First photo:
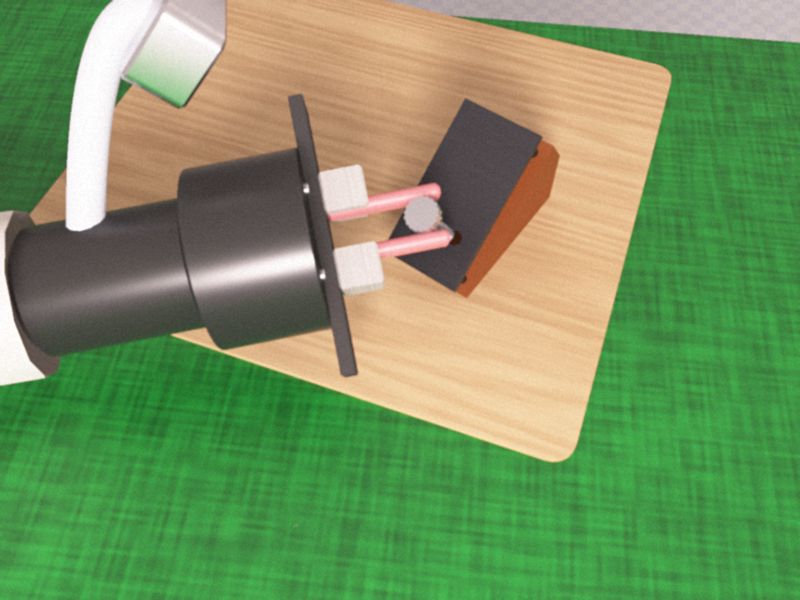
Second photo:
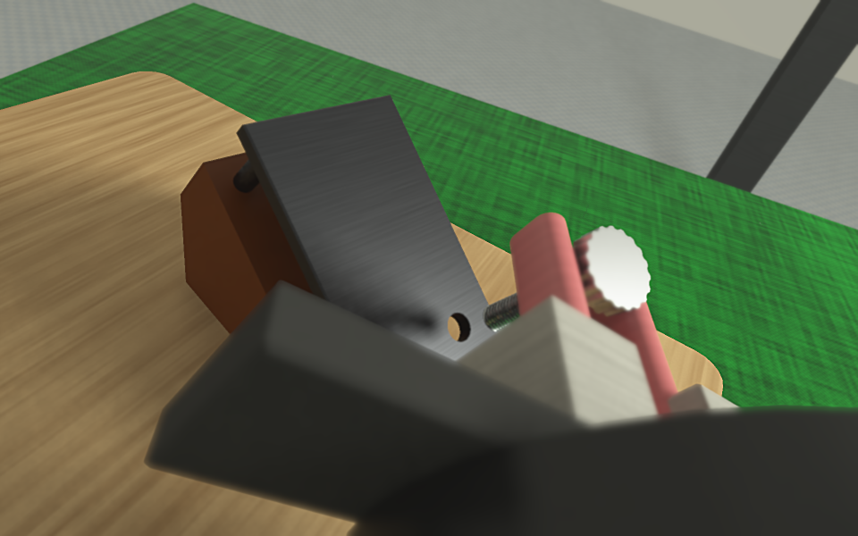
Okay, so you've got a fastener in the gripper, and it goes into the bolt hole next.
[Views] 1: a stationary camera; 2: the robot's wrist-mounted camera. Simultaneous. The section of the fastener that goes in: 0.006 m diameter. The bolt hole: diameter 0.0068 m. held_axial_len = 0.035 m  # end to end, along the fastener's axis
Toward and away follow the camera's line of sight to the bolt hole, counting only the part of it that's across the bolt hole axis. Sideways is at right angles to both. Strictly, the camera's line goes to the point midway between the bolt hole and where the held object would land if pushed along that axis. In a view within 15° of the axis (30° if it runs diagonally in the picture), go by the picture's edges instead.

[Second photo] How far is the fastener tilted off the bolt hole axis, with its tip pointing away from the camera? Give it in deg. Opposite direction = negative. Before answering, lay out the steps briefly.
Tip at x=493, y=318
30 mm back along its center line: x=598, y=275
If it were straight, that would be at x=611, y=285
The difference has a component of 8.8 px towards the camera
At about 3.46 px/mm, that's 8.8 / 3.46 = 2.5 mm
Its back end leans asin(2.5 / 30) = 5° that way, so its tip points away from the camera
So: 5
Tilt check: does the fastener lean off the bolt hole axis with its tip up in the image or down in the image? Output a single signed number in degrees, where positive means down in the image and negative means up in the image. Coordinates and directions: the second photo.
4
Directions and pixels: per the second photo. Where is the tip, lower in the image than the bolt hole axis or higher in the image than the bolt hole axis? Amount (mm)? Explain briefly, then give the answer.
Tip at x=493, y=318, bolt hole at x=459, y=327
Gap along the axis ≈ 11.5 mm
Pushed straight in, it lands at x=459, y=327
Its miss has a component of 0.2 px down in the image
Scale that way ≈ 4.43 px/mm
Offset = 0.2 / 4.43 = 0.0 mm
So: 0.0 mm
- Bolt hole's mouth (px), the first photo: x=454, y=237
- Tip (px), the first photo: x=447, y=234
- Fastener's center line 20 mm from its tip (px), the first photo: x=432, y=223
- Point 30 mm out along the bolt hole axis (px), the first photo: x=434, y=228
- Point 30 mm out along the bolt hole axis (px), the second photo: x=560, y=299
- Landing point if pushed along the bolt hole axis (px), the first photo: x=454, y=238
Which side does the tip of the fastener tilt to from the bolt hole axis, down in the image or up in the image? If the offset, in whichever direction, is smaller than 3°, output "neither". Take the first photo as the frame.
Down
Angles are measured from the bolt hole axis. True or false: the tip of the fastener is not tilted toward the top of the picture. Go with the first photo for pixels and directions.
True
